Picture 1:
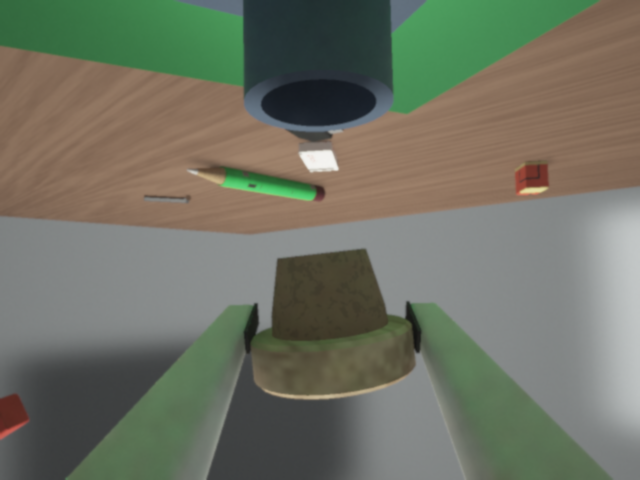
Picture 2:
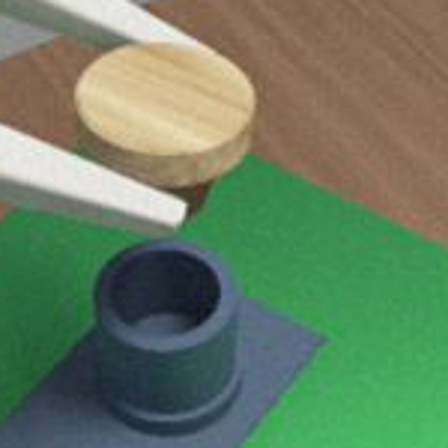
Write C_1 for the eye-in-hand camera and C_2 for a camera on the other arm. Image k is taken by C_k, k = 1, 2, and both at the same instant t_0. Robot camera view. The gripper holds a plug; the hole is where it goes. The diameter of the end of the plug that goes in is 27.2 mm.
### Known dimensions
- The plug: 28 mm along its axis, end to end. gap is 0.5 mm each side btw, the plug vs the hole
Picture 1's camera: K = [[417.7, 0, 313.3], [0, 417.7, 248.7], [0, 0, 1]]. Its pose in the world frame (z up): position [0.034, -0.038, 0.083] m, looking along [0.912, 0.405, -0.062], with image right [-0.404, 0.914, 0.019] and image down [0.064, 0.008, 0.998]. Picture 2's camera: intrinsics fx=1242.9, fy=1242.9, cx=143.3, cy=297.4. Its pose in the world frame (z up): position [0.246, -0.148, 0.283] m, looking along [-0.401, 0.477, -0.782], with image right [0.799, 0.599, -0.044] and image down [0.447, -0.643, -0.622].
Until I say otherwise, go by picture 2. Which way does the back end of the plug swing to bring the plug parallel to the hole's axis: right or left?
left

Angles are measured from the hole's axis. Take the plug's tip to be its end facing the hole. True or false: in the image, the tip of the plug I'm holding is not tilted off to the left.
False

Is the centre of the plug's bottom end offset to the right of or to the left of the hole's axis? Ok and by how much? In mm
0.0 mm

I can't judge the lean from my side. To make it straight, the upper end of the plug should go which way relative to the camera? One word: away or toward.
toward

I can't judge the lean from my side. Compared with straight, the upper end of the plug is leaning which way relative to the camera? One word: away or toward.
away
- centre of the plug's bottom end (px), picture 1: (321, 253)
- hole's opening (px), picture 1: (318, 106)
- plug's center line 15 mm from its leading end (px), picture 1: (328, 315)
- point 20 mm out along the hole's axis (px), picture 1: (320, 187)
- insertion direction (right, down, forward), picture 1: [-0.02, -1.00, 0.06]
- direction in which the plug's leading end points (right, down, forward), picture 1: [-0.11, -0.99, 0.01]
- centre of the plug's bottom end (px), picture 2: (159, 192)
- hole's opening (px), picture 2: (165, 291)
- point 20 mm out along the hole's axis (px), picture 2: (162, 239)
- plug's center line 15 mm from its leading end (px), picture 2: (162, 141)
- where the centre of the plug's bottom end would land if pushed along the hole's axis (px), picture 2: (164, 291)
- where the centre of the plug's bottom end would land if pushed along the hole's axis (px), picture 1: (318, 106)

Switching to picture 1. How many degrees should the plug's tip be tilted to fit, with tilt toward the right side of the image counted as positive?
5°

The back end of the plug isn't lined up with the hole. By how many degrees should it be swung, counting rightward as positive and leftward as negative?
-5°
